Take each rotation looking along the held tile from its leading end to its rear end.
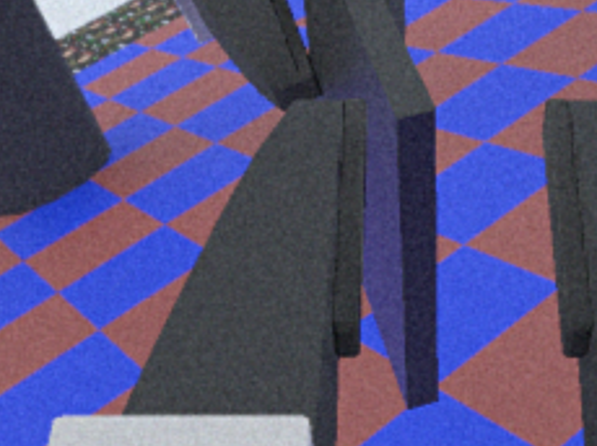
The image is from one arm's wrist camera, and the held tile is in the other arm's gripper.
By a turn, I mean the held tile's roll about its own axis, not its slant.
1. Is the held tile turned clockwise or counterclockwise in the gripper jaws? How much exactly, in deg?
Clockwise, 14°
